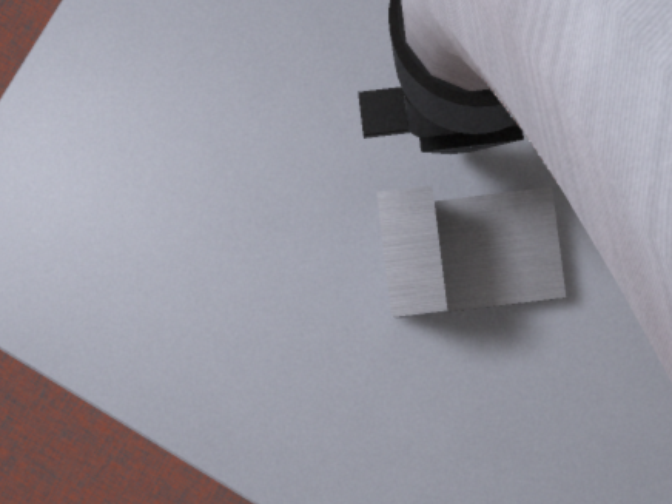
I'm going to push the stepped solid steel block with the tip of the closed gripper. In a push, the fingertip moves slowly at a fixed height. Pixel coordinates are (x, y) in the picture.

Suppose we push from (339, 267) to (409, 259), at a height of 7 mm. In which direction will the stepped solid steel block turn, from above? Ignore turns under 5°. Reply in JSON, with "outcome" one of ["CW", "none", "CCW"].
{"outcome": "none"}
